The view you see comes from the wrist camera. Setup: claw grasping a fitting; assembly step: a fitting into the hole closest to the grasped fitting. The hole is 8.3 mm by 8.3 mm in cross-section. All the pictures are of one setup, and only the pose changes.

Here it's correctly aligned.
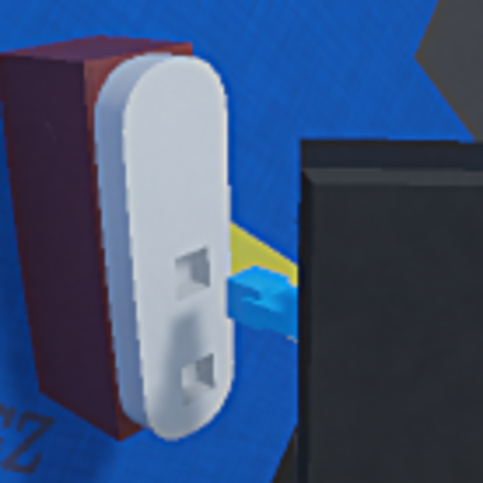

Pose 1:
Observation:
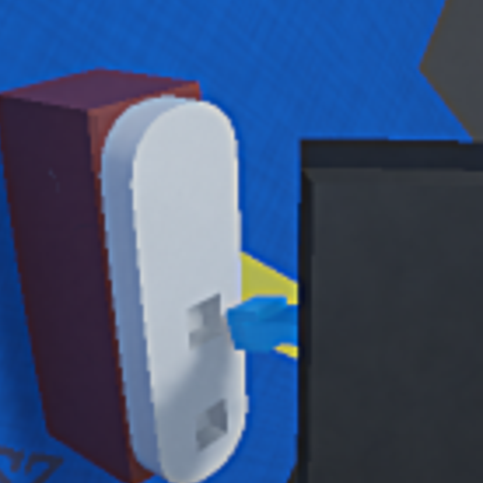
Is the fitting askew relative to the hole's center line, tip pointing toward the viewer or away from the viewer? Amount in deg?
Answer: 10.9° away

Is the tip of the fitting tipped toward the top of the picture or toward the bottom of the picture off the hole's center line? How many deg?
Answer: 13.7° down

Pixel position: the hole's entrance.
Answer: [204, 321]

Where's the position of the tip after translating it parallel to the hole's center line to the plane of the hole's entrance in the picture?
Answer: [219, 313]
